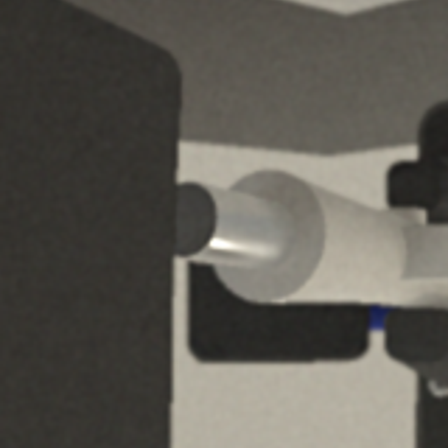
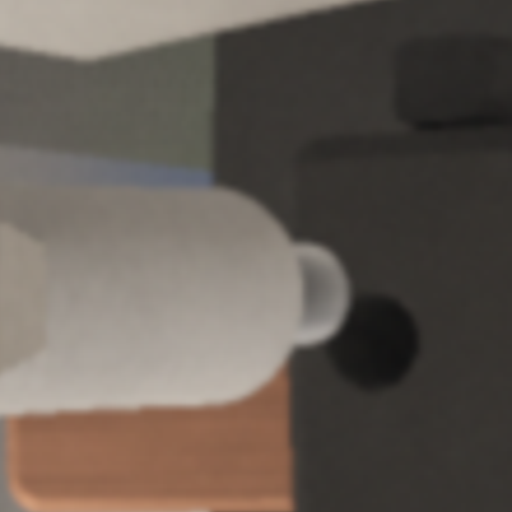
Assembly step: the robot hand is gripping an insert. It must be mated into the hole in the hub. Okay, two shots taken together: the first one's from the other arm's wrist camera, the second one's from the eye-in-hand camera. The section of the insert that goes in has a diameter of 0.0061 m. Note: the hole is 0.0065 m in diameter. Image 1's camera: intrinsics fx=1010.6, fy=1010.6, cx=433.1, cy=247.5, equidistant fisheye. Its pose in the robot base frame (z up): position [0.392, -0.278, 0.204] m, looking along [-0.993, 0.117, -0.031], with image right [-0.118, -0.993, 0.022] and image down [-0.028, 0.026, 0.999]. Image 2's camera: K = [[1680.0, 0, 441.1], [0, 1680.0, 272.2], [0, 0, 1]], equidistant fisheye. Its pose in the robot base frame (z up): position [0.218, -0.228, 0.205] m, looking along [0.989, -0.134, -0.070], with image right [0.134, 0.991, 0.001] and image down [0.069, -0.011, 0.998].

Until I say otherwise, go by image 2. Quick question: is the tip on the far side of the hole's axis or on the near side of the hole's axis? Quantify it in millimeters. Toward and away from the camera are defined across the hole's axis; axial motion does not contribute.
0.5 mm to the far side
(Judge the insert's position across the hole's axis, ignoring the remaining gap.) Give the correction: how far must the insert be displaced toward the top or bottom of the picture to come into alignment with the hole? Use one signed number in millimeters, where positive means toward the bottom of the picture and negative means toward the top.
+3.4 mm
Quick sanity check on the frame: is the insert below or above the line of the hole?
Above
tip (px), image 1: [185, 219]
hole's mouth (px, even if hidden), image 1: [103, 251]
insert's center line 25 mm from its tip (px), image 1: [324, 246]
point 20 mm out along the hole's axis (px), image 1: [243, 273]
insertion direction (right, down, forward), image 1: [-0.32, -0.10, -0.94]
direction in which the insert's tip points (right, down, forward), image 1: [-0.33, -0.08, -0.94]
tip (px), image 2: [303, 293]
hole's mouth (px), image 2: [372, 340]
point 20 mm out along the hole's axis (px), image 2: [240, 357]
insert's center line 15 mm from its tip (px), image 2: [187, 295]
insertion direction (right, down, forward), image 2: [0.33, -0.01, 0.94]
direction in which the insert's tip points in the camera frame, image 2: [0.34, 0.00, 0.94]
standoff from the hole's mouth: 9.3 mm
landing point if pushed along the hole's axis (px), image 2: [360, 291]
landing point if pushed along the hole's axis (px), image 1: [113, 203]
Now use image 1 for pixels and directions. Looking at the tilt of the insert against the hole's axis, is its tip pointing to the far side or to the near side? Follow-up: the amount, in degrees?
0.5° to the far side
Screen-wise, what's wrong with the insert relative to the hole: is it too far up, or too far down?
It's too far up on the screen.
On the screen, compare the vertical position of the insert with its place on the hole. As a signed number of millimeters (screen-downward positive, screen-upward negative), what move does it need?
+3.4 mm
